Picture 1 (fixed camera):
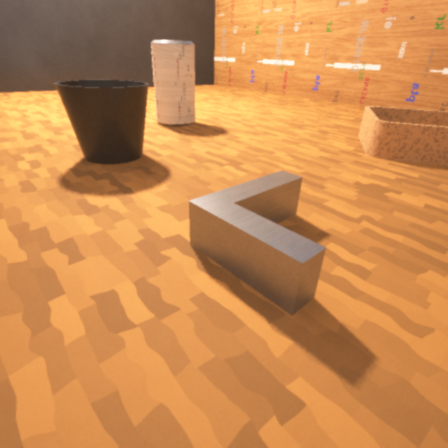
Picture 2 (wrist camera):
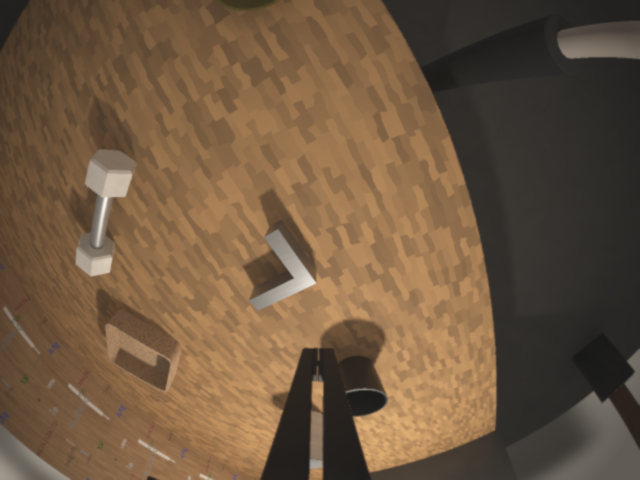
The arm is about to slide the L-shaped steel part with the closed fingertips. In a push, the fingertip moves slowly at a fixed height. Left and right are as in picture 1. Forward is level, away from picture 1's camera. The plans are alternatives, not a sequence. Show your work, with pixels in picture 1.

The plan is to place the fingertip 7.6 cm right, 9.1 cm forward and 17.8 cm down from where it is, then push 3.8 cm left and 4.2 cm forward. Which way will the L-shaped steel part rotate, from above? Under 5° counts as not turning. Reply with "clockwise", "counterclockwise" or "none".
Center of mass: [253, 224]
Path: [325, 201] to [260, 176]
Looking along the push, its line passes 4.5 cm right of the center of mass.
Pushing on the right turns it counterclockwise.
Answer: counterclockwise

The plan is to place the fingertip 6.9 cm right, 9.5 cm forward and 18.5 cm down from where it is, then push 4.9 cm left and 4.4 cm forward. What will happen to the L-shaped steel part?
Center of mass: [253, 224]
Path: [311, 208] to [235, 182]
Looking along the push, its line passes 4.1 cm right of the center of mass.
Pushing on the right turns it counterclockwise.
Answer: It slides, and turns counterclockwise by about 45° (seen from above).

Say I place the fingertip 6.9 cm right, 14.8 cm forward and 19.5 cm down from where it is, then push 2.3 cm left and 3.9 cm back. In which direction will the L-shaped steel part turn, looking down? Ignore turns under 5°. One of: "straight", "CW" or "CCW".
Center of mass: [253, 224]
Path: [293, 191] to [272, 211]
Looking along the push, its line passes 0.2 cm right of the center of mass.
That leaves almost no lever to turn it.
Answer: straight

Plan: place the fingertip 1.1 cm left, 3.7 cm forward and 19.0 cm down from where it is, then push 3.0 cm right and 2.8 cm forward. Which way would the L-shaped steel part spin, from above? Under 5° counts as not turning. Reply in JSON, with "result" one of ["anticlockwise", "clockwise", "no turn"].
Center of mass: [253, 224]
Path: [181, 263] to [239, 236]
Looking along the push, its line passes 0.2 cm right of the center of mass.
That leaves almost no lever to turn it.
Answer: {"result": "no turn"}
